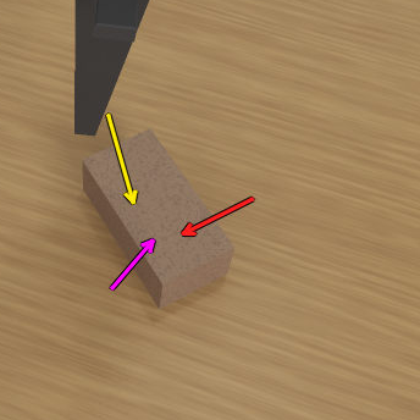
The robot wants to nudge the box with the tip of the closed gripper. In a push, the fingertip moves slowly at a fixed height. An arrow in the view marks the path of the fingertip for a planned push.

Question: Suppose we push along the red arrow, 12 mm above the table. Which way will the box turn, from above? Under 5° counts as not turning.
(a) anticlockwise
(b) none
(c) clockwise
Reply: c
